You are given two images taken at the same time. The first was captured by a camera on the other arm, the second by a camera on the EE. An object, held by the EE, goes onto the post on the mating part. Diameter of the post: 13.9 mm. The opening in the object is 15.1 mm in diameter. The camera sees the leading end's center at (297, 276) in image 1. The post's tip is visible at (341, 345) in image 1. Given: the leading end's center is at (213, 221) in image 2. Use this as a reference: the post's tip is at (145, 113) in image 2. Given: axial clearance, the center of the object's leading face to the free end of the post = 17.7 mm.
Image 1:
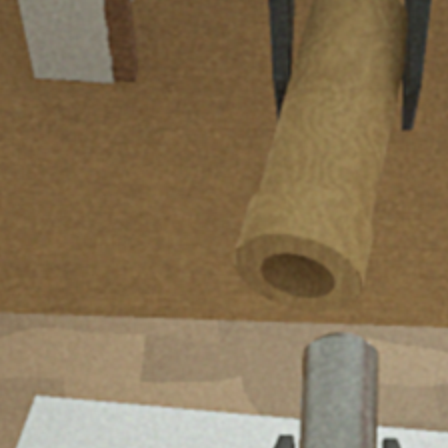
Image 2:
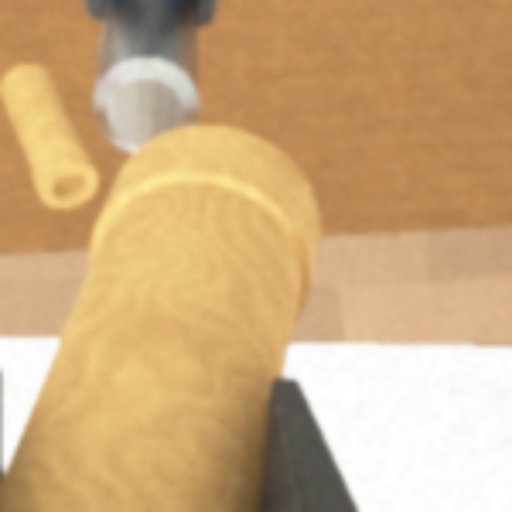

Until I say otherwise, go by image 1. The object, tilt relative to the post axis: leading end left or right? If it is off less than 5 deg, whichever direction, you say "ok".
Left
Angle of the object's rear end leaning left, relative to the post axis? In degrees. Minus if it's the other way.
-9
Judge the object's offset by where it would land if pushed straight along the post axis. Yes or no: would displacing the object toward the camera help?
Yes
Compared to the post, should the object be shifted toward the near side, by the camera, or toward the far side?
Toward the near side, 5.4 mm.
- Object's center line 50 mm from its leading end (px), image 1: (345, 83)
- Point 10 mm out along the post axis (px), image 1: (342, 298)
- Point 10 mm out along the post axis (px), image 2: (144, 149)
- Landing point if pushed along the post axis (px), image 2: (211, 152)
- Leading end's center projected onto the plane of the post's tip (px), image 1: (293, 357)
